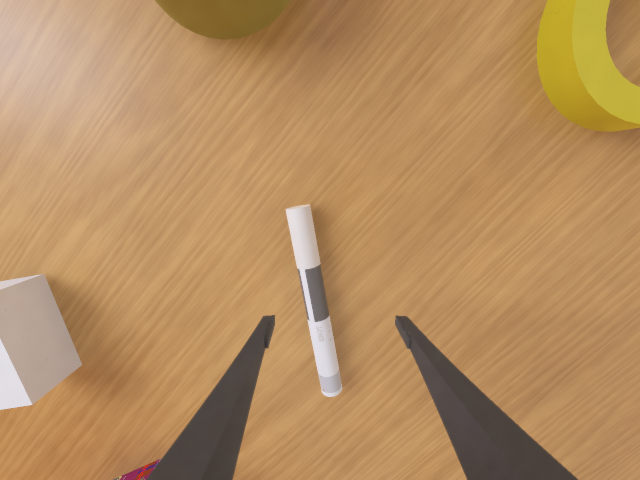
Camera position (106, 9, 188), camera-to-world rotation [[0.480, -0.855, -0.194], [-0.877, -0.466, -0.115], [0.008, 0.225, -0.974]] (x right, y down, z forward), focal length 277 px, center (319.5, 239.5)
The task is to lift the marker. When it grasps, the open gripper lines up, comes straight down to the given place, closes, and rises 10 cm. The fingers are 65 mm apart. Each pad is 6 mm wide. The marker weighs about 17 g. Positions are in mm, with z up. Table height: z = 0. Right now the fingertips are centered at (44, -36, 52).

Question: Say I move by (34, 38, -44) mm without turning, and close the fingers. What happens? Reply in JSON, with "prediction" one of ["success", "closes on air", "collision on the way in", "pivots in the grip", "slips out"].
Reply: {"prediction": "success"}

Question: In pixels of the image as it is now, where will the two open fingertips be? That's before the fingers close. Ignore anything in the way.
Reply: (256, 218) and (355, 219)

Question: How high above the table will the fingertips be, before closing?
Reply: 7 mm

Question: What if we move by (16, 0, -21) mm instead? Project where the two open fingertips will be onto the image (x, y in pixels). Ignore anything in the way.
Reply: (292, 280) and (399, 280)

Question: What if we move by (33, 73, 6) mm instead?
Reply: (164, 201) and (303, 202)
